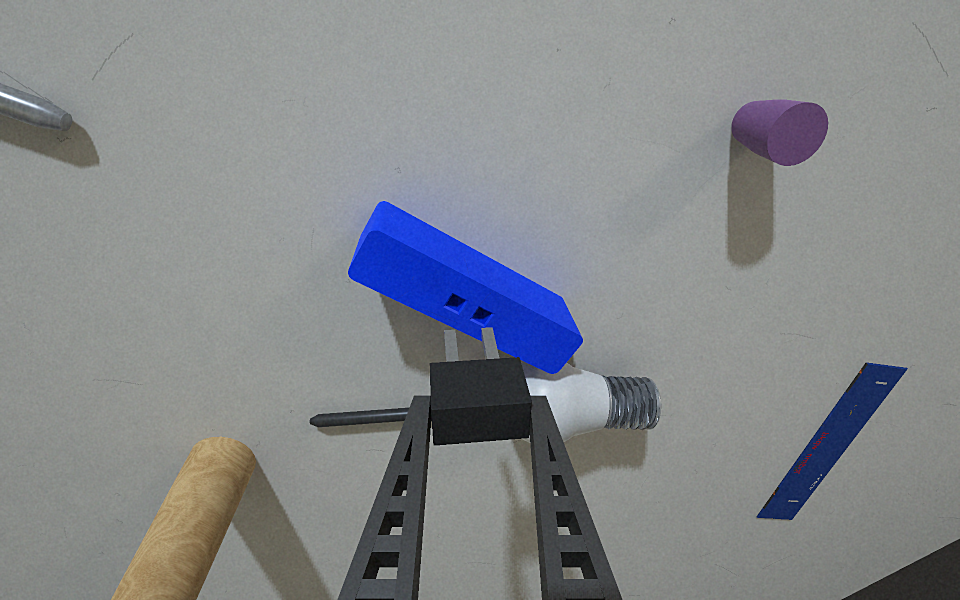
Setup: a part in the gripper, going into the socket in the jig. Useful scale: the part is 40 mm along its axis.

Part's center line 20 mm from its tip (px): [474, 373]
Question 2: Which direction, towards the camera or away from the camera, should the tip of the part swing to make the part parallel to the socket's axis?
Away
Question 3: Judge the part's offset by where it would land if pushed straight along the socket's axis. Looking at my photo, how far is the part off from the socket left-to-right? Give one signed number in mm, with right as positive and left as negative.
-1 mm
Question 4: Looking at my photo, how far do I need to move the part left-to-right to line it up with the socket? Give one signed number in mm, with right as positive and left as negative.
+1 mm
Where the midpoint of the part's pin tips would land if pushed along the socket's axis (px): [462, 288]
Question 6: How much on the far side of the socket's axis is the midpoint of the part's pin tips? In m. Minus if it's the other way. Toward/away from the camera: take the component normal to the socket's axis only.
-0.010
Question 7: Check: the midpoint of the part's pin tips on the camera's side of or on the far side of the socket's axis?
Camera's side
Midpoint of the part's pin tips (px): [468, 333]
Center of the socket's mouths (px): [468, 310]
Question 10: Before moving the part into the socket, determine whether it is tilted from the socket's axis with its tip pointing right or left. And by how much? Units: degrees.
1° left
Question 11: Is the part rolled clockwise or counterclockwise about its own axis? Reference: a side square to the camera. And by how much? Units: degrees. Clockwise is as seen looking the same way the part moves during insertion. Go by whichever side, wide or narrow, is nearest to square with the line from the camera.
6° clockwise
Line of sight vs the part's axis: 36°
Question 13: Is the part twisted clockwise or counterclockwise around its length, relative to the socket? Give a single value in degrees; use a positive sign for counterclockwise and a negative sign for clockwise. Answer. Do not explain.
+32
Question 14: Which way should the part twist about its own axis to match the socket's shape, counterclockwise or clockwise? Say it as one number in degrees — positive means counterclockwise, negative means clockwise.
-32
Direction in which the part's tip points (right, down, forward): [-0.11, -0.52, 0.85]
